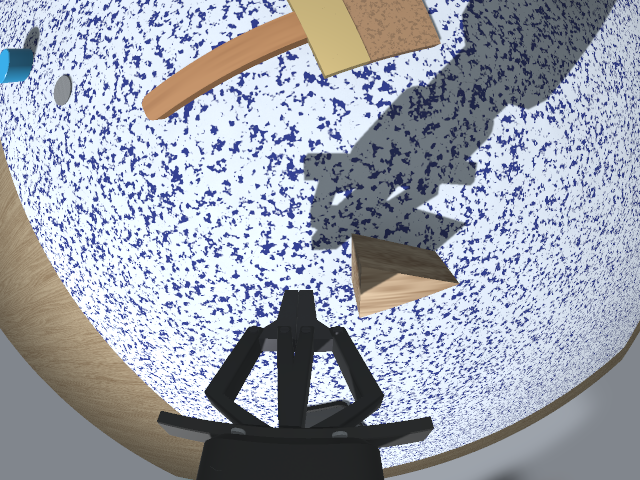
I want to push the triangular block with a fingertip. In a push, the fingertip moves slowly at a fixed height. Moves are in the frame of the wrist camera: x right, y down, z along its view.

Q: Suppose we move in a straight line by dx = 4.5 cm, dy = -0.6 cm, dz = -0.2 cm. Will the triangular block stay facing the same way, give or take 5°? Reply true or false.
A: true

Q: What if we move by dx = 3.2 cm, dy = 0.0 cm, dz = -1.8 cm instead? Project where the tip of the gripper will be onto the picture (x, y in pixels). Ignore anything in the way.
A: (355, 303)
